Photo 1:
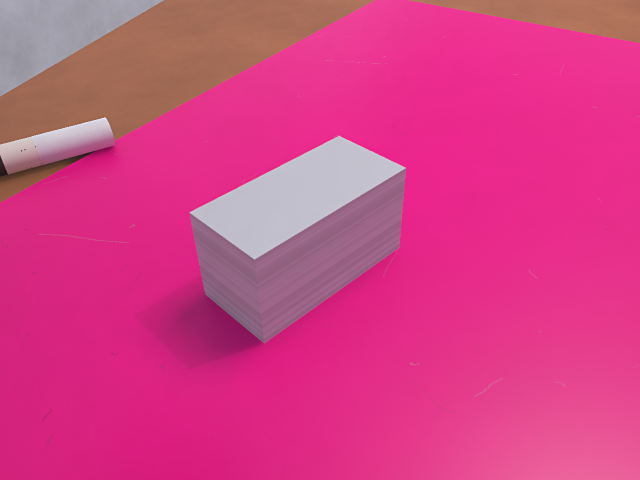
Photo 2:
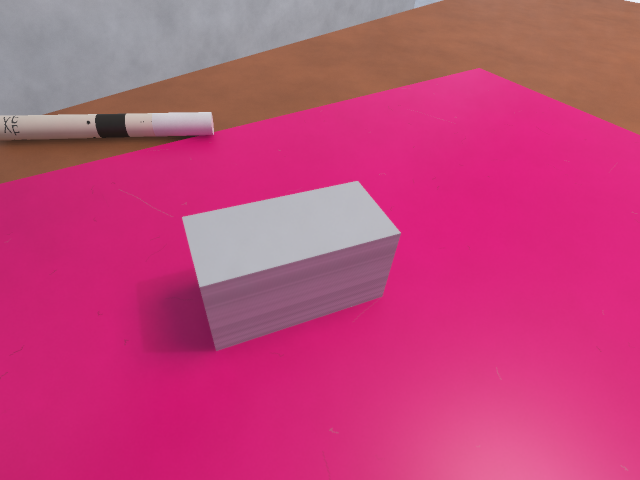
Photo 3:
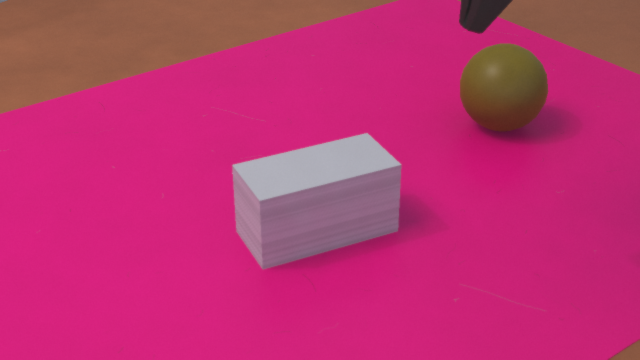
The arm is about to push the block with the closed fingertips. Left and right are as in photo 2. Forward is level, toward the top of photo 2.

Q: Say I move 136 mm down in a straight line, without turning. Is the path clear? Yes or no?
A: No
